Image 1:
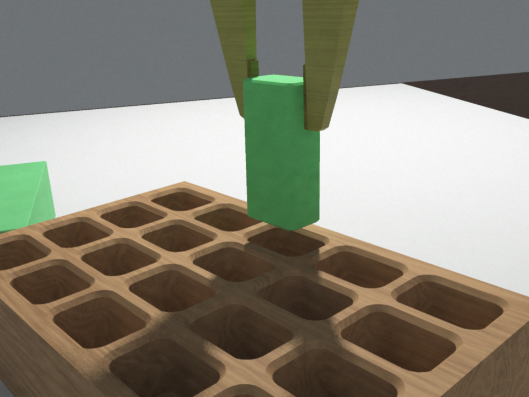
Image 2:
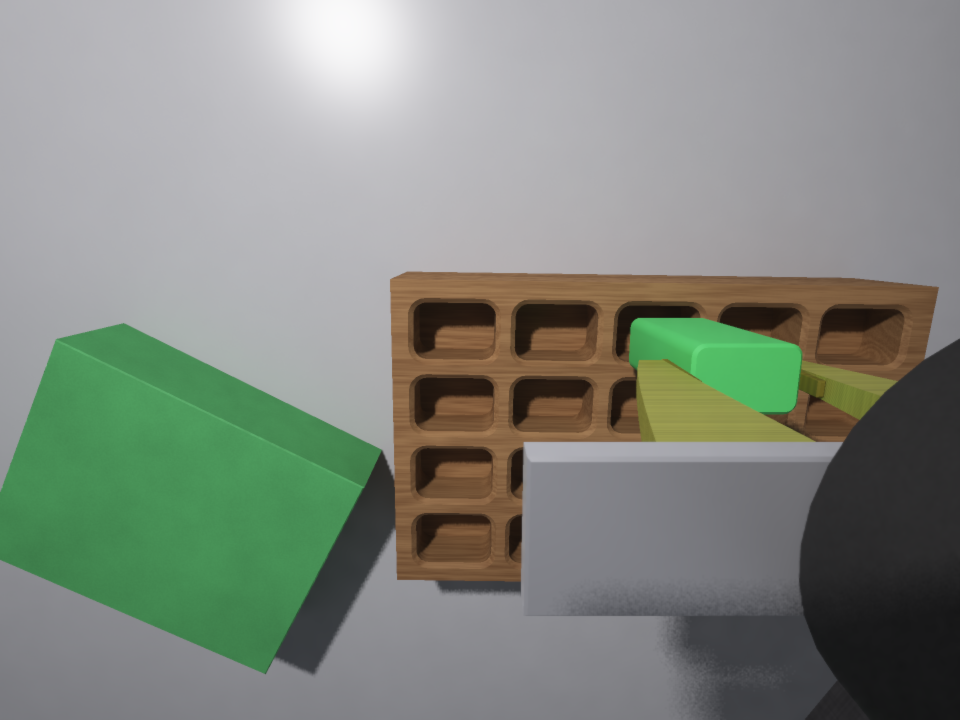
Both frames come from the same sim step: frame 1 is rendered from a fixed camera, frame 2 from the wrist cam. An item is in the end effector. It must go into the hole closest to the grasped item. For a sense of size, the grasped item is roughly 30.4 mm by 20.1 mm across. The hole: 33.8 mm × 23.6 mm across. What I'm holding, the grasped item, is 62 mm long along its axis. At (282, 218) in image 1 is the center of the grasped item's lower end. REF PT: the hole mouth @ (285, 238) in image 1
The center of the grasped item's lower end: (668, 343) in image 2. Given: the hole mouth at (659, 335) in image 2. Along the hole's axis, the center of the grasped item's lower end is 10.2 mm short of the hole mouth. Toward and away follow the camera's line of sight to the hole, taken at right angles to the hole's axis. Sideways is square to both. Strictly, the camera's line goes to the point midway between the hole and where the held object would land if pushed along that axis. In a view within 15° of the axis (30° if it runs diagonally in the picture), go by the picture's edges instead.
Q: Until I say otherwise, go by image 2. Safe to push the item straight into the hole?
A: Yes. It's lined up and straight, so slide it straight in.
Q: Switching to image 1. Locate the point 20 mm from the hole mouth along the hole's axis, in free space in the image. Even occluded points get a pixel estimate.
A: (284, 197)
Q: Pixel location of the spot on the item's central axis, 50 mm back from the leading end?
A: (281, 108)
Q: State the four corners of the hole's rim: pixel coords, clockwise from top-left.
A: (242, 236), (278, 222), (330, 240), (293, 256)
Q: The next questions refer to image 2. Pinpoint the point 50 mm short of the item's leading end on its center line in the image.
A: (726, 370)
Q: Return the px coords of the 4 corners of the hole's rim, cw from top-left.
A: (620, 305), (703, 306), (697, 363), (615, 362)
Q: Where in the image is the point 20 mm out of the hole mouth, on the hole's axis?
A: (677, 344)
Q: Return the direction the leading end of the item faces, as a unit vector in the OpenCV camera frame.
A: [0.00, -0.19, 0.98]
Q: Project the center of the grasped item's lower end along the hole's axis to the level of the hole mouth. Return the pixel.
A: (659, 338)
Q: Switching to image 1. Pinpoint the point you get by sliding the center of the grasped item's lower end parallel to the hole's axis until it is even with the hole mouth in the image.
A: (283, 239)
